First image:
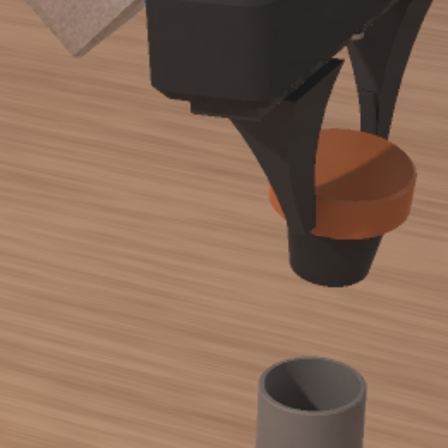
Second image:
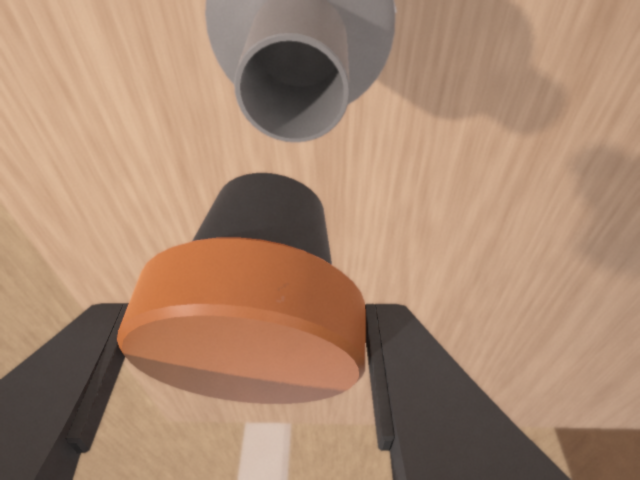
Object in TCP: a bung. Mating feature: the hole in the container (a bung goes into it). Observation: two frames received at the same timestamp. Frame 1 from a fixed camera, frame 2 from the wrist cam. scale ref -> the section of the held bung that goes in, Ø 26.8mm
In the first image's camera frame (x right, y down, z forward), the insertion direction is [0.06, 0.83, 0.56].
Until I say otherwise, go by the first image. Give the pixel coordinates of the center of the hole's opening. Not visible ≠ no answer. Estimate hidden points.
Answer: (312, 384)
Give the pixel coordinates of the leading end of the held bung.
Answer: (329, 264)
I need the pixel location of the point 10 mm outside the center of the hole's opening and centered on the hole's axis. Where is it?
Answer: (313, 354)
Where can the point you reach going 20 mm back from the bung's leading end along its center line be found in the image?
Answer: (338, 202)
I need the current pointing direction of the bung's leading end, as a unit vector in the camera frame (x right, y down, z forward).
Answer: [0.00, 0.78, 0.63]
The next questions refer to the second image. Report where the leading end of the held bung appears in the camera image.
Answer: (270, 212)
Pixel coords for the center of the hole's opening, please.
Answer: (292, 94)
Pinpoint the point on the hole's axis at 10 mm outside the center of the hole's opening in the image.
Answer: (289, 113)
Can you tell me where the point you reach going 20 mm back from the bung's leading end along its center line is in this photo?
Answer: (255, 300)
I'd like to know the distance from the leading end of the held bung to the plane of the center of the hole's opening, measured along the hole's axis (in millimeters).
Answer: 41.3
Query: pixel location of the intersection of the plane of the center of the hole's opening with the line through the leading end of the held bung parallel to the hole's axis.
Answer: (286, 106)
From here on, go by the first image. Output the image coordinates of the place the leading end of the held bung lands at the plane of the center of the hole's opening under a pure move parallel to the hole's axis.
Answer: (322, 390)
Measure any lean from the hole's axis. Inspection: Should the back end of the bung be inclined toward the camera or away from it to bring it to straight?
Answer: The back end should be inclined 4° away from the camera.
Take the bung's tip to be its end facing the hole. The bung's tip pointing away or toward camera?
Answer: away
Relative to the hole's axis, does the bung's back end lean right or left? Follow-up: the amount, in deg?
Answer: 5 deg right
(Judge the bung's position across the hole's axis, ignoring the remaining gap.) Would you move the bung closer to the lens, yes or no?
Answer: No
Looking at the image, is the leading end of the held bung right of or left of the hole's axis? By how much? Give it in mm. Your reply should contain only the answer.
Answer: 2.8 mm right
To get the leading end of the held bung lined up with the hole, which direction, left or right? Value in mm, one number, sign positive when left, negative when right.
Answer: 2.8
